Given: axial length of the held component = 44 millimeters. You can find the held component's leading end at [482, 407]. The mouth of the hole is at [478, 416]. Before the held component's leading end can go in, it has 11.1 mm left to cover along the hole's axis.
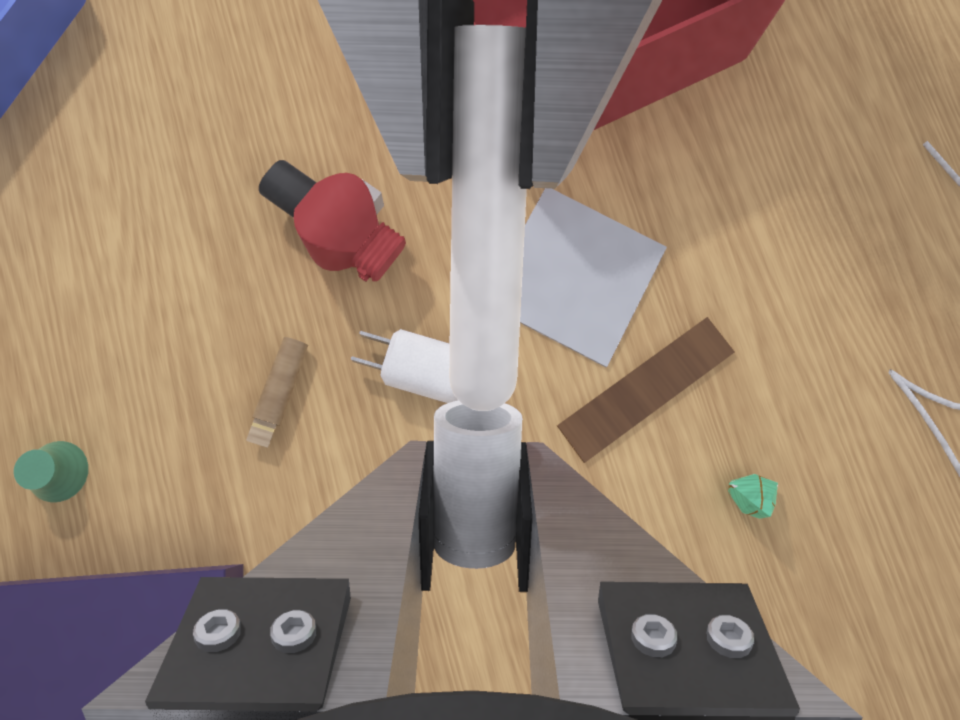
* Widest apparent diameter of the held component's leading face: 30 px
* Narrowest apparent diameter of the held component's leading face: 12 px
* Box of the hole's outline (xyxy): [445, 403, 511, 430]
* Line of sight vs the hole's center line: 65°
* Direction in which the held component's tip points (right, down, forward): [-0.03, 0.94, 0.34]
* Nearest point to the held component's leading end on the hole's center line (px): [480, 350]
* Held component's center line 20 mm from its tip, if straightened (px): [487, 252]
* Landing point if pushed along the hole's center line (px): [479, 484]
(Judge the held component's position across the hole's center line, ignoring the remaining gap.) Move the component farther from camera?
Yes
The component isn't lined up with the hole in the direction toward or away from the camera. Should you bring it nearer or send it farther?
Farther
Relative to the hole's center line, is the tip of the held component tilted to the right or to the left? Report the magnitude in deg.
0°
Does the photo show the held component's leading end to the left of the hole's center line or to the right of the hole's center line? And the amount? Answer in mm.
0.5 mm right
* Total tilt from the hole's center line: 0°
